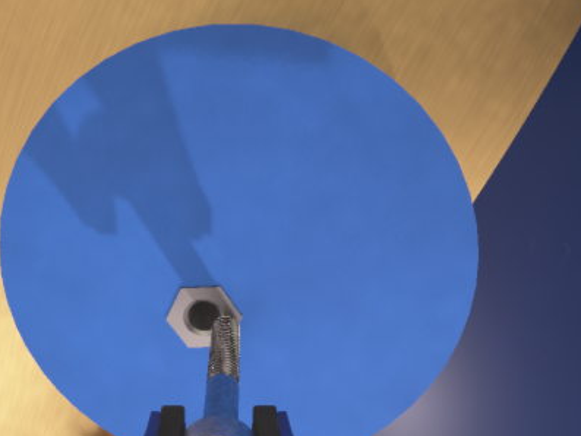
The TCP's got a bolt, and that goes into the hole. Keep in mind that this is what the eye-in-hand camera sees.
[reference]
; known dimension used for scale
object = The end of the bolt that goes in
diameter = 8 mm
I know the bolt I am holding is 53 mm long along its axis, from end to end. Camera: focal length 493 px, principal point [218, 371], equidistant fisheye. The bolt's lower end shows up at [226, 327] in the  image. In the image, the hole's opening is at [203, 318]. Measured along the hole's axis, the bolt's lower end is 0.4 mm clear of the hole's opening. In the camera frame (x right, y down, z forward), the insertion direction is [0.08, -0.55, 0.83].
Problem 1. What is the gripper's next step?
Swing the bolt's back end 3° left, pivoting on its tip. Shift the bolt 6.6 mm left and 1.3 mm closer to the camera. Then slide it straight in.

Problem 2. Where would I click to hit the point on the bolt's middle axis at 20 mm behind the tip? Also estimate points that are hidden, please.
[223, 368]

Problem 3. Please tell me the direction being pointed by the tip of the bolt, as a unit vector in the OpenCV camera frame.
[0.04, -0.59, 0.81]

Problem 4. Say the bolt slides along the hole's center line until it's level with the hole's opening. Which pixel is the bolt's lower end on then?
[226, 326]
